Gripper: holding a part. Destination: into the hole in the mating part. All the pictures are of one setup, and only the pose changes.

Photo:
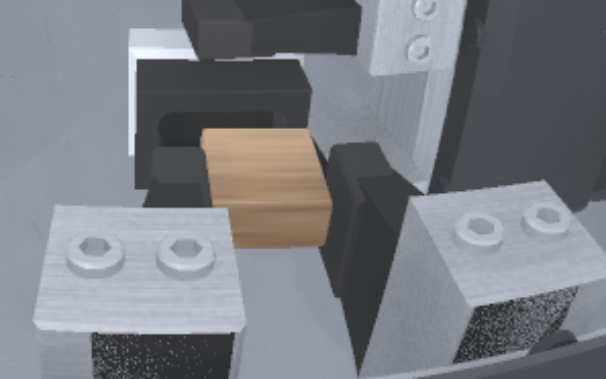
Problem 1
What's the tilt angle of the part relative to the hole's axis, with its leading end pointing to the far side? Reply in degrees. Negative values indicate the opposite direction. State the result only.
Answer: 1
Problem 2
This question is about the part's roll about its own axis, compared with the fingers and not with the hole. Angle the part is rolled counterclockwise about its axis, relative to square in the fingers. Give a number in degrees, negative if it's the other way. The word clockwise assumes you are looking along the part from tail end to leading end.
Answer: 0
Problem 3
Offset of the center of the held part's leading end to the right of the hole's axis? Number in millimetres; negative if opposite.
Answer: 5.1
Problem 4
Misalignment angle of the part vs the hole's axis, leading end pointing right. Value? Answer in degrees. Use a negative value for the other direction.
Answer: 2
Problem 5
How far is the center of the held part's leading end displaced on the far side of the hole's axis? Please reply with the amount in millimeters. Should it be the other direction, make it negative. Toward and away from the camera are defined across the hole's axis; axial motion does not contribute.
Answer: 1.6
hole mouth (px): (221, 143)

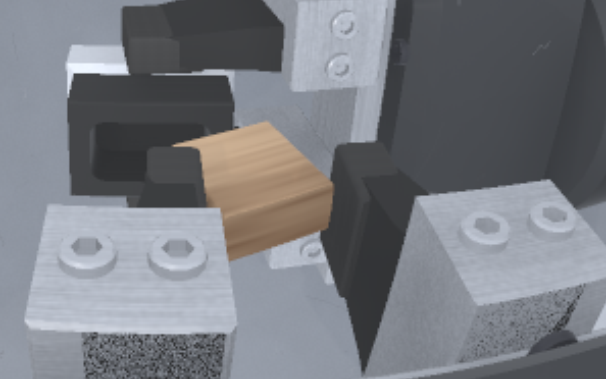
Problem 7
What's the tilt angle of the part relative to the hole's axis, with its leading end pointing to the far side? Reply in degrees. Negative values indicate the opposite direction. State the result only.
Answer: -2
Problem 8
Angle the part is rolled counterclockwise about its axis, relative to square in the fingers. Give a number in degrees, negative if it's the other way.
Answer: 5
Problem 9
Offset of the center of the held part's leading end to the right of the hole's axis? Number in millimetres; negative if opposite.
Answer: 12.2
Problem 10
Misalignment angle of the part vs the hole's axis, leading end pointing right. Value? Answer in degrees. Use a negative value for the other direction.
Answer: -18
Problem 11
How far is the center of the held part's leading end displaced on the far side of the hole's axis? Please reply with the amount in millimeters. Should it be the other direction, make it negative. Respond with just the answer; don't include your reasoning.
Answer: -3.4
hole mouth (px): (150, 153)

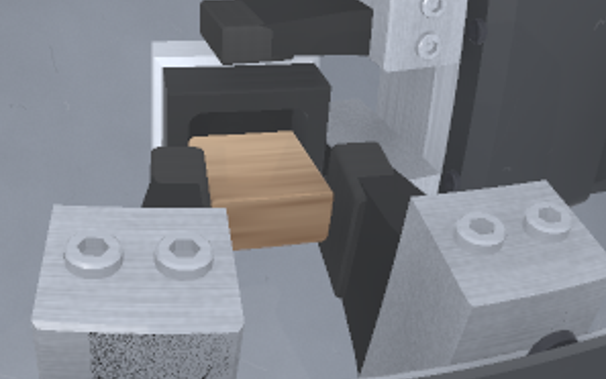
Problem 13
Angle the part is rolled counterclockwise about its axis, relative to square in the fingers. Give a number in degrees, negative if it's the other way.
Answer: 0
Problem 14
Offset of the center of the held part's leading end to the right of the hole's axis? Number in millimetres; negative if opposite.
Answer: -2.0
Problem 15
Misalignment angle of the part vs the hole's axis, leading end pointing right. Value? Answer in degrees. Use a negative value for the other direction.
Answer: -3
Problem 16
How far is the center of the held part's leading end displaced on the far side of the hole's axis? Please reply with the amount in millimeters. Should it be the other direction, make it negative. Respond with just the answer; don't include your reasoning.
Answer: -1.6
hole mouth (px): (248, 142)

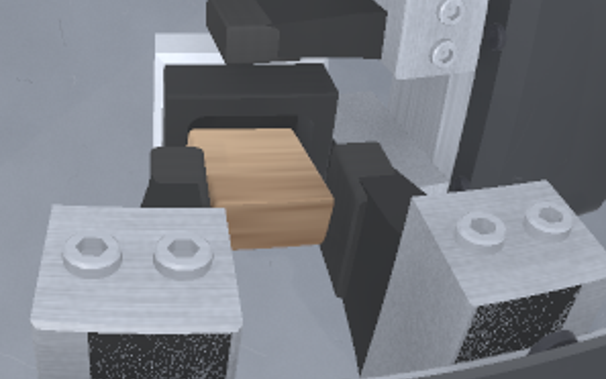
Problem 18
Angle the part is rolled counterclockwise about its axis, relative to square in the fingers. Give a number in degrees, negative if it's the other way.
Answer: -5
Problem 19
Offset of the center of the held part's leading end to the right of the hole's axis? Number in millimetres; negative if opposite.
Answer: -2.0
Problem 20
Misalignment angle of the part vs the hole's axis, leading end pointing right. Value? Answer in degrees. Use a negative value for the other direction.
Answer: -7
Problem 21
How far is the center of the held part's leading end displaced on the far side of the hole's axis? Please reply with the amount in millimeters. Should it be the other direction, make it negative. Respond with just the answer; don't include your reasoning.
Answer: -1.2
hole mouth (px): (249, 147)

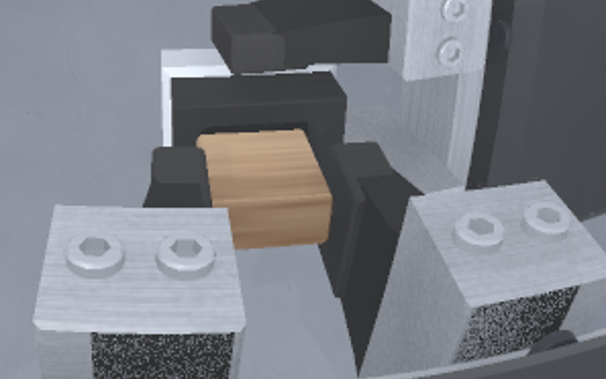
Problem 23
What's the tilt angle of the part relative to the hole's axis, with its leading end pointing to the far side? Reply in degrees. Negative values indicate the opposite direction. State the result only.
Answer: 0
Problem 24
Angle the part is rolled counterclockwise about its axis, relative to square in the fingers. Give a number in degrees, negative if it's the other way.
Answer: 2
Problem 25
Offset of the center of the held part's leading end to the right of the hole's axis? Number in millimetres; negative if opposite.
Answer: -1.4
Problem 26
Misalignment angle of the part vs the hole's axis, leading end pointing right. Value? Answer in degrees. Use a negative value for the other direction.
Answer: 0
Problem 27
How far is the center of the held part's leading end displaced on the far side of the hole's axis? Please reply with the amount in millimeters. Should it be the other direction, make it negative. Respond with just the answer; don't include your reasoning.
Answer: -1.0
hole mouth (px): (260, 156)

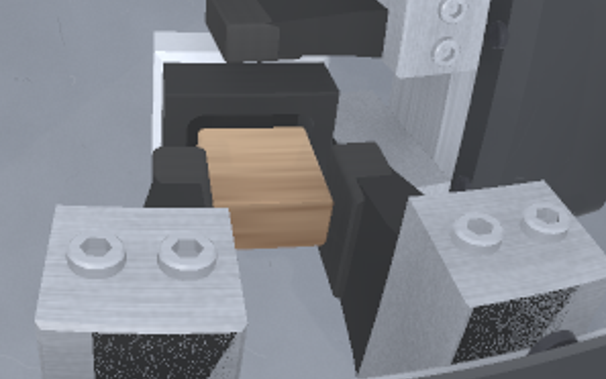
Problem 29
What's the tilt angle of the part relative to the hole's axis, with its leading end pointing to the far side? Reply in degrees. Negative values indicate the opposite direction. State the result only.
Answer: 0
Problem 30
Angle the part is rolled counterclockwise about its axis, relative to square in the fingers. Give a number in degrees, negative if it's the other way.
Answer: 0
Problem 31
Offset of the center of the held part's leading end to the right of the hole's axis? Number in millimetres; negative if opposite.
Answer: 0.0
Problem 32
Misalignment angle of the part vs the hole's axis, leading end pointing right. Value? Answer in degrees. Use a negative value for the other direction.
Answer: 0
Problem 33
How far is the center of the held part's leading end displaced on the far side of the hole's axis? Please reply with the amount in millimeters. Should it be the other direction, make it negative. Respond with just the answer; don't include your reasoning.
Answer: 0.0
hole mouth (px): (249, 146)

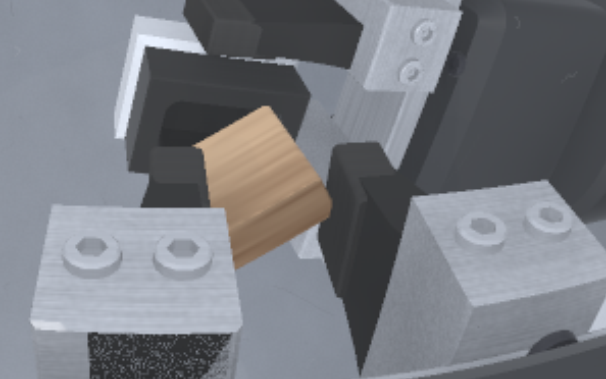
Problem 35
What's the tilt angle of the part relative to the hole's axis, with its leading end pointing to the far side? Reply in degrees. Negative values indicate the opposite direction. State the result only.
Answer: -4
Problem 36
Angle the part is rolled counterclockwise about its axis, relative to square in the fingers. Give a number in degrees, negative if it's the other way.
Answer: 28
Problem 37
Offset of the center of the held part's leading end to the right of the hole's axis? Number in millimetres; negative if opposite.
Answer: 1.0
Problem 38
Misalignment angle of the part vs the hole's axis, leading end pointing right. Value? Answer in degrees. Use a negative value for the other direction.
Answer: -7
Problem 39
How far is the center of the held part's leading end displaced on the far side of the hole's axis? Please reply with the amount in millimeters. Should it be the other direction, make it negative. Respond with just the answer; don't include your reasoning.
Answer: -2.3
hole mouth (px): (220, 136)

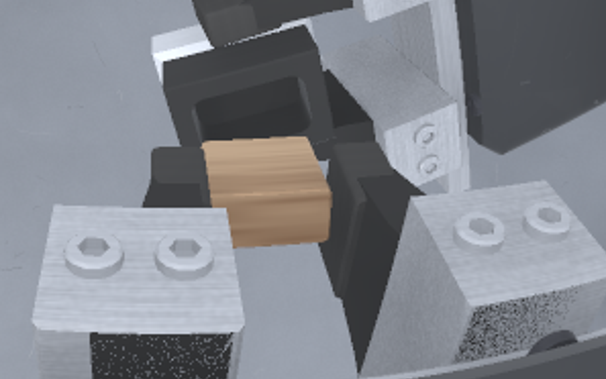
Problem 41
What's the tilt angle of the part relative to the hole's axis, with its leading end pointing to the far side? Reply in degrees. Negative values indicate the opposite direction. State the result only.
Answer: 10
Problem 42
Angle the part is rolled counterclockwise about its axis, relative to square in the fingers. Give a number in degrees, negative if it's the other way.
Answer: 4
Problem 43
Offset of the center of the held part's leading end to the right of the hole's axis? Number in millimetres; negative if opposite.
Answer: -1.7
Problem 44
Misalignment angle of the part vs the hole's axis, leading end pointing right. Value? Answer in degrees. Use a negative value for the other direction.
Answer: 0
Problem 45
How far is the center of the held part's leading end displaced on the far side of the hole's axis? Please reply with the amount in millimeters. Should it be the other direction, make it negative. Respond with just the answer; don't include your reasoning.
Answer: 0.7
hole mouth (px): (252, 116)
